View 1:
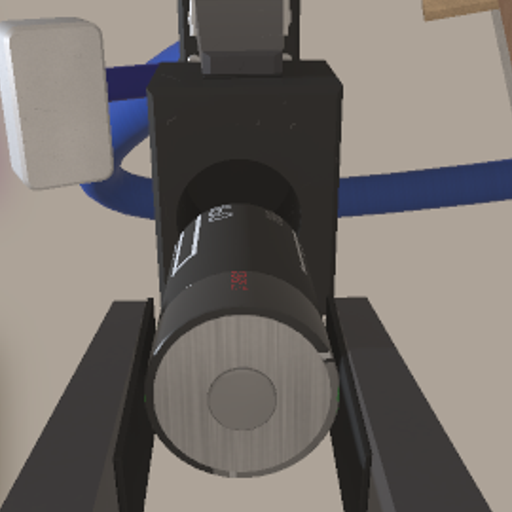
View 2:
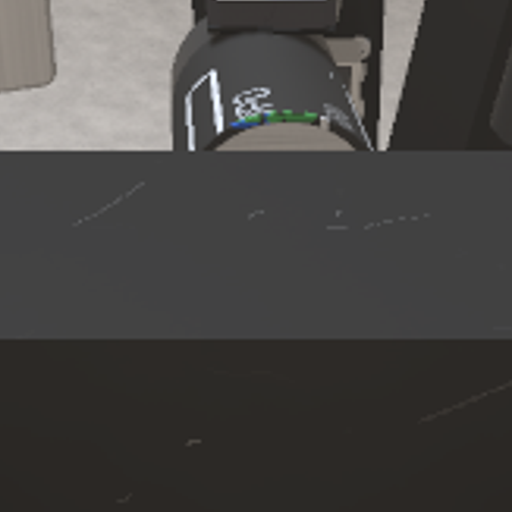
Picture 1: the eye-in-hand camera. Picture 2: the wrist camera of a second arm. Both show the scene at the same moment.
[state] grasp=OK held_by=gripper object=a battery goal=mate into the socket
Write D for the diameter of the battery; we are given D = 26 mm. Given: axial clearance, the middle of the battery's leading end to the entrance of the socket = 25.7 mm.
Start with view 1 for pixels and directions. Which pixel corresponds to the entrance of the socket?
[238, 219]
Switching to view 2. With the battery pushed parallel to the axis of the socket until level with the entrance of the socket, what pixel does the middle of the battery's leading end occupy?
[286, 320]
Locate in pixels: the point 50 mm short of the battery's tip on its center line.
[253, 82]
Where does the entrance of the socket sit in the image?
[285, 322]
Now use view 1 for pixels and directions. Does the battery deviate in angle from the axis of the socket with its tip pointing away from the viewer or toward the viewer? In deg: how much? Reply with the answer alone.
Away, 5°
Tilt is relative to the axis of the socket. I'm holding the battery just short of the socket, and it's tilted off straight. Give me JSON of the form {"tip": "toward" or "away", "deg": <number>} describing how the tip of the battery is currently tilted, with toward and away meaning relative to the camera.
{"tip": "away", "deg": 5}
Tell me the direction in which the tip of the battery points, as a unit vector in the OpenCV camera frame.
[-0.02, -0.34, 0.94]
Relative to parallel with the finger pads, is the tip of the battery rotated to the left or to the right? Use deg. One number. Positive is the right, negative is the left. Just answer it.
0
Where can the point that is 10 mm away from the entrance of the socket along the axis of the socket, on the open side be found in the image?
[239, 236]
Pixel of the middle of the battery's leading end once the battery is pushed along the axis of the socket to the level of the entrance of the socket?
[237, 220]
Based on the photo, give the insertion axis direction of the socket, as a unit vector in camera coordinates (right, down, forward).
[-0.02, -0.41, 0.91]
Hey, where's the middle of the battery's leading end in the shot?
[238, 267]
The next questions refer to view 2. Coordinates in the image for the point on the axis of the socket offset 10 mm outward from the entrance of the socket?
[284, 277]
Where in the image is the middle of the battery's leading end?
[283, 214]
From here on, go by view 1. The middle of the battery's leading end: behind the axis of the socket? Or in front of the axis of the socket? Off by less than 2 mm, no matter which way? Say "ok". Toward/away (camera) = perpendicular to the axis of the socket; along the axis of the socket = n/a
ok
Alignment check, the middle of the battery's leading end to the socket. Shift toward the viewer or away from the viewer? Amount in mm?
Toward, 0.1 mm
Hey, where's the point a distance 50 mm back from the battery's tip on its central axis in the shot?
[242, 396]
